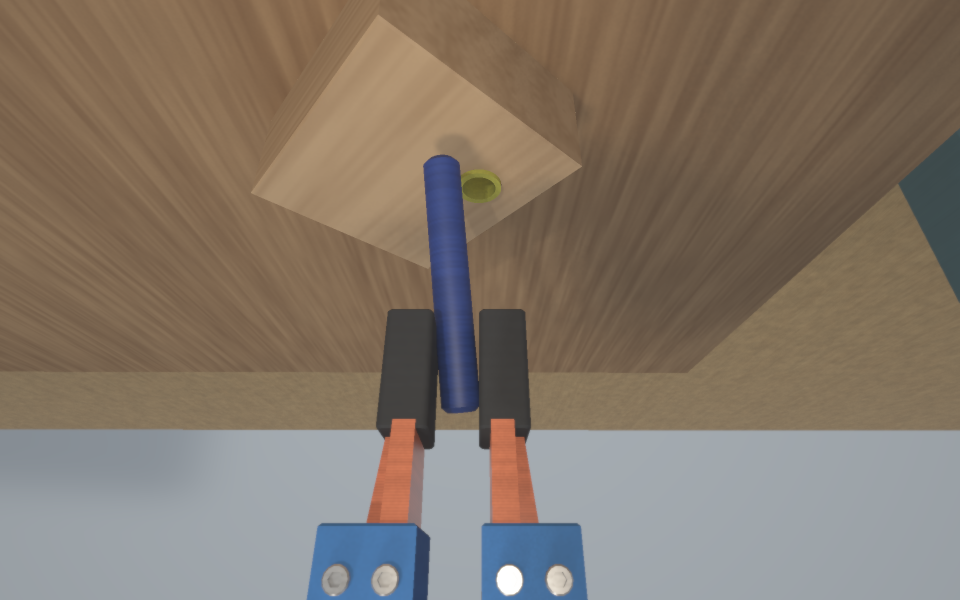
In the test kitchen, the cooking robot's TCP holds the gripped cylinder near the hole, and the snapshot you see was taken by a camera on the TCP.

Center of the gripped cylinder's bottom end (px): (441, 160)
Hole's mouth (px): (478, 188)
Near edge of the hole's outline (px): (479, 177)
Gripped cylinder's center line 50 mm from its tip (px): (456, 356)
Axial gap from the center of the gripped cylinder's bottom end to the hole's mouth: 7.0 mm
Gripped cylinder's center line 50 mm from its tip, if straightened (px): (432, 340)
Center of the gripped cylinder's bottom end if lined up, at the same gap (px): (478, 207)
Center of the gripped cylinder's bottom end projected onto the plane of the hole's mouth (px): (442, 140)

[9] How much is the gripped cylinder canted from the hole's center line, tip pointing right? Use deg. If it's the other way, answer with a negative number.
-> -6

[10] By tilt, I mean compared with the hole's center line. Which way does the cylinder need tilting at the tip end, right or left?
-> Right

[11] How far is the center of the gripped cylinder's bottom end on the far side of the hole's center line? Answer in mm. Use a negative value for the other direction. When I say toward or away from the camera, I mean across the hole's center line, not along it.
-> -18.5

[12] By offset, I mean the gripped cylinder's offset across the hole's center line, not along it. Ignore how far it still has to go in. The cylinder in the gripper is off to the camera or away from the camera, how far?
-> To the camera, 18.5 mm.

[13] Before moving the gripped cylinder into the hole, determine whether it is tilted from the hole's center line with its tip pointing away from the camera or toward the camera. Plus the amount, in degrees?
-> Toward, 18°
